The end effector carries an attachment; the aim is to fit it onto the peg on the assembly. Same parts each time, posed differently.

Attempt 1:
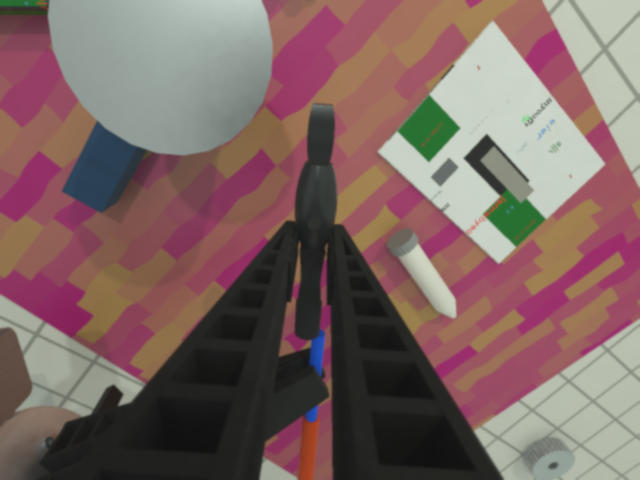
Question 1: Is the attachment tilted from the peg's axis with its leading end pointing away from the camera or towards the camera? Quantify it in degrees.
0°
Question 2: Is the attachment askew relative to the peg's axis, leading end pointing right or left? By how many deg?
0°
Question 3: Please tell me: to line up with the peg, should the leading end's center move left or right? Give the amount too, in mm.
4 mm right
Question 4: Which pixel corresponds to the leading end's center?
[306, 332]
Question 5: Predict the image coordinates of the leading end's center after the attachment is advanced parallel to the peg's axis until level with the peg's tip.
[306, 332]

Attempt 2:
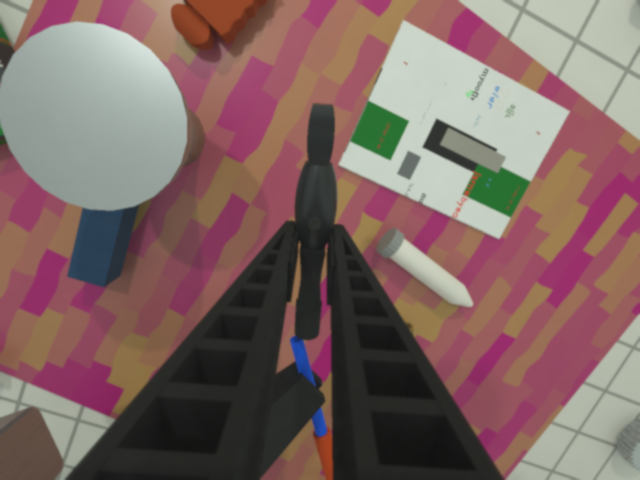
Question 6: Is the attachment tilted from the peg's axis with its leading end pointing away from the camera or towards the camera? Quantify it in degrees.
11° away
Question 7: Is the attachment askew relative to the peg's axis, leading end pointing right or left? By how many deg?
15° left
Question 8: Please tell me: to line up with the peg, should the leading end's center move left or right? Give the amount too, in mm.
4 mm left
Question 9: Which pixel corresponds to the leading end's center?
[306, 332]
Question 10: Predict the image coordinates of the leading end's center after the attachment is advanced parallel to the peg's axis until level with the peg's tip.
[308, 337]

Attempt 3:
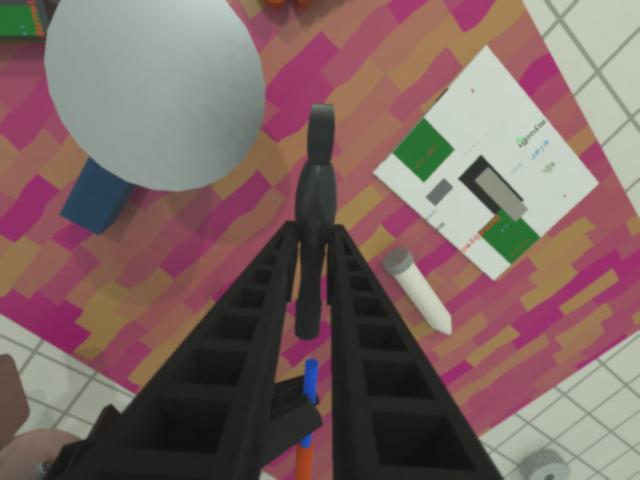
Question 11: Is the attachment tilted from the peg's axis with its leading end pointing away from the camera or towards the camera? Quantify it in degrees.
0°
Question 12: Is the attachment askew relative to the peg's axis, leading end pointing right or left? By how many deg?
0°
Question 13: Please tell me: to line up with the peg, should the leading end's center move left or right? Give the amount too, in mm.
3 mm right
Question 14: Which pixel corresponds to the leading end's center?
[306, 332]
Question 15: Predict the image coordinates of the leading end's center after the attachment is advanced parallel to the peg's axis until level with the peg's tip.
[305, 356]

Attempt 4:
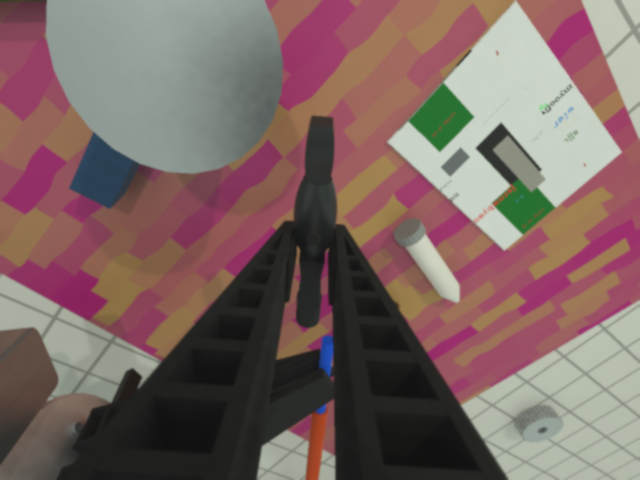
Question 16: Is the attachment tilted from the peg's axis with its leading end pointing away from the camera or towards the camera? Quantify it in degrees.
8° away
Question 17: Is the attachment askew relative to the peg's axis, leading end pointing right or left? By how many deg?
0°
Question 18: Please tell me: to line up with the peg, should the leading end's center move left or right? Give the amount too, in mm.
9 mm right
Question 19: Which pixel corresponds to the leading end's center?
[307, 318]
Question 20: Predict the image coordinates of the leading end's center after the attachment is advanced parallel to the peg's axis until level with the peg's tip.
[307, 327]

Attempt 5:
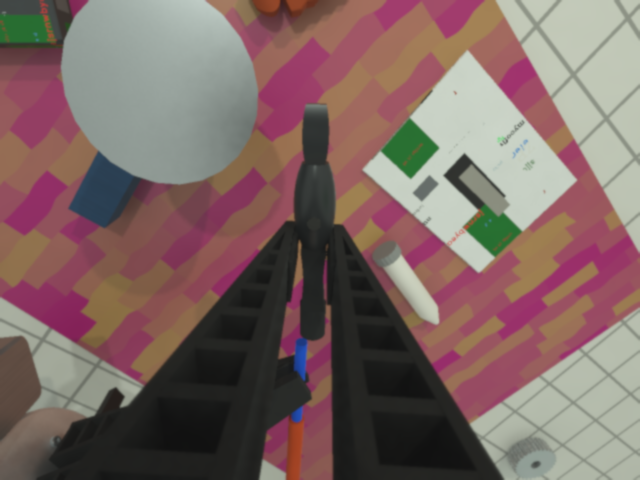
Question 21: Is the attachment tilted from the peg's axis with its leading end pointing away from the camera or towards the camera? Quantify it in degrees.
0°
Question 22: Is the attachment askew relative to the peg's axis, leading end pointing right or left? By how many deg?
3° right
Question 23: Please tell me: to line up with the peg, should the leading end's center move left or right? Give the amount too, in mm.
4 mm left
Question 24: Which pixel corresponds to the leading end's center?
[312, 332]
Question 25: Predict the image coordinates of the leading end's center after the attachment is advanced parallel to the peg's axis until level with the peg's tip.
[310, 360]

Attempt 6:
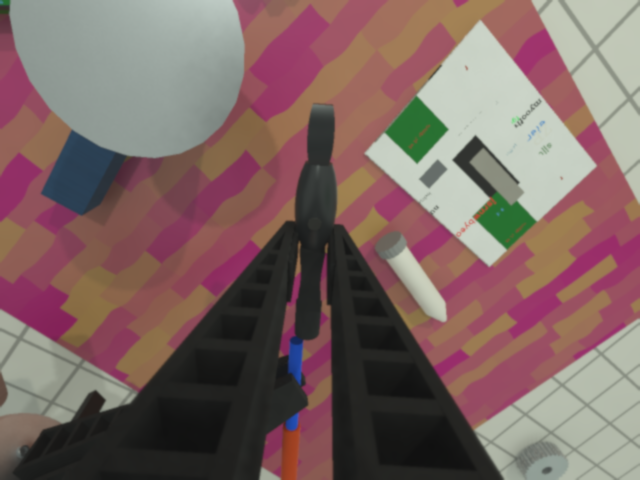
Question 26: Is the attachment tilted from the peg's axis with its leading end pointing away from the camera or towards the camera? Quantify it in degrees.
0°
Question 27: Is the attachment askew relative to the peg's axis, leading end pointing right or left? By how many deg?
0°
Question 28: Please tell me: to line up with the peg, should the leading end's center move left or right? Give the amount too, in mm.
4 mm left
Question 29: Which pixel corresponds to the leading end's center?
[306, 332]
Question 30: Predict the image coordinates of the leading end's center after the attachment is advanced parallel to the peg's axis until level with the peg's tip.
[306, 334]

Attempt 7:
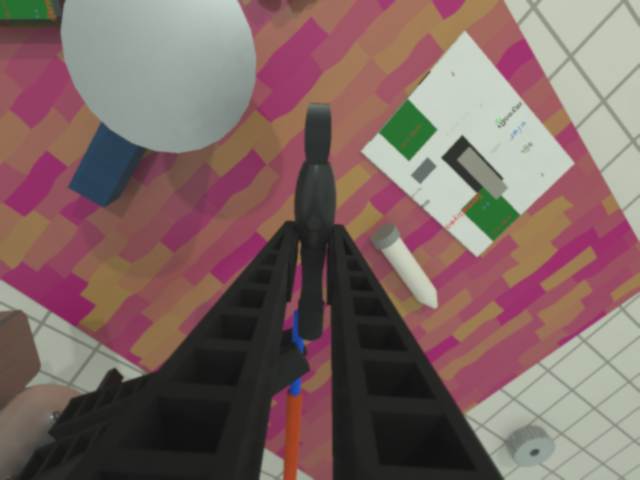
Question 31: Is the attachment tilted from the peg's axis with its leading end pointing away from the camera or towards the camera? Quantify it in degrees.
0°
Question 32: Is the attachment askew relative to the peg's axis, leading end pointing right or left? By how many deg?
2° right
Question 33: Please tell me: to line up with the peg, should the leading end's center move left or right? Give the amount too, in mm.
5 mm left
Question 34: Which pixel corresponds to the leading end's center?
[310, 332]
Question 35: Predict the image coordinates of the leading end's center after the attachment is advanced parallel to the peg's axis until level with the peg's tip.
[309, 339]

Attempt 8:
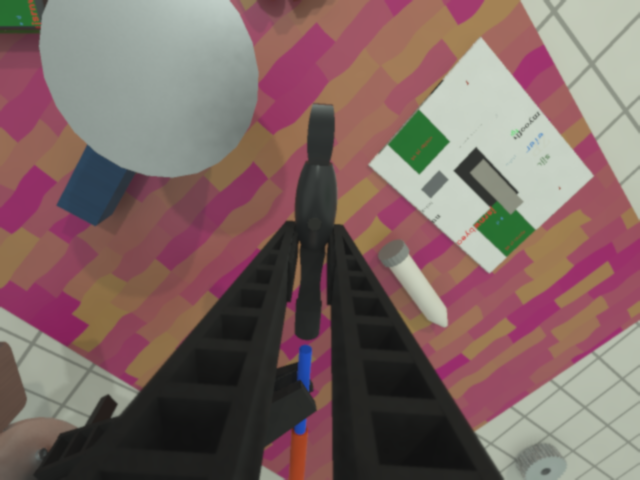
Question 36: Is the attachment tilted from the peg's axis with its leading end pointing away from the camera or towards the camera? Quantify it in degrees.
0°
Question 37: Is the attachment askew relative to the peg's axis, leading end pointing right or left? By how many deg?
0°
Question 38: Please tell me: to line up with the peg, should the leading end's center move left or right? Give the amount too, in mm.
0 mm
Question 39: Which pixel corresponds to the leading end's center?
[306, 332]
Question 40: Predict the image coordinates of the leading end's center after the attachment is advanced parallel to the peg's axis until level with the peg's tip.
[305, 349]
